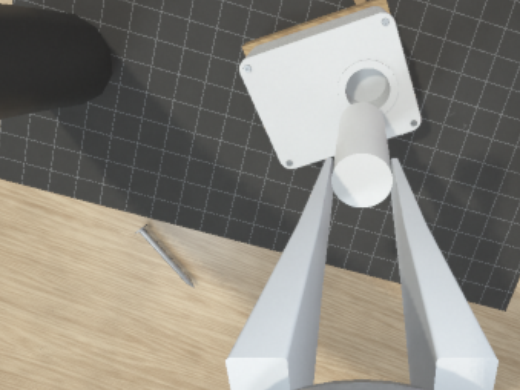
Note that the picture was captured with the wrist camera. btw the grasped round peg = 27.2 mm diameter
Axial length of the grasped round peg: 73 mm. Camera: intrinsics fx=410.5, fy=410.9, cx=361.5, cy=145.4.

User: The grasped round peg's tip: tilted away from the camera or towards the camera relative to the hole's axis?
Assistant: away
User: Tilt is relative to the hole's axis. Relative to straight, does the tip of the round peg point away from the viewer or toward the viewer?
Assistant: away
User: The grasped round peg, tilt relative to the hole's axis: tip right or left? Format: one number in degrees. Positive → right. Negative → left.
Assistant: 4
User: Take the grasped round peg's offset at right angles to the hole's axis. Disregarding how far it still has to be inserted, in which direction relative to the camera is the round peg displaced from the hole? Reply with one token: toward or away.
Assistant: away
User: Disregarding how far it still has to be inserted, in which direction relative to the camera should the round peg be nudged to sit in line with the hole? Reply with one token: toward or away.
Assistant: toward
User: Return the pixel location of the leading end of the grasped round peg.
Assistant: (362,123)
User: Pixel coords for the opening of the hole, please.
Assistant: (367,90)
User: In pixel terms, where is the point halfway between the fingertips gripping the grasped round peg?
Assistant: (362,173)
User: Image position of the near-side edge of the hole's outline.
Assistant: (362,68)
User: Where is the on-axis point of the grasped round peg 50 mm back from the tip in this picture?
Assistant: (362,159)
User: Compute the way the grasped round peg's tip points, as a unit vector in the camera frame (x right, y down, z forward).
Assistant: [0.00, -0.40, 0.92]
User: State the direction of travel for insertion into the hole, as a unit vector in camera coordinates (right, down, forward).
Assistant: [-0.08, -0.41, 0.91]
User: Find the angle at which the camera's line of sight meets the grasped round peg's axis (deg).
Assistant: 20 degrees
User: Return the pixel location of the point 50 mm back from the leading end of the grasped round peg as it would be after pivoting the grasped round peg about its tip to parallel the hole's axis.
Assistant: (370,160)
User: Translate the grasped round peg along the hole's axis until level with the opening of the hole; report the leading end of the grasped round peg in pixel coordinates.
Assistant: (360,119)
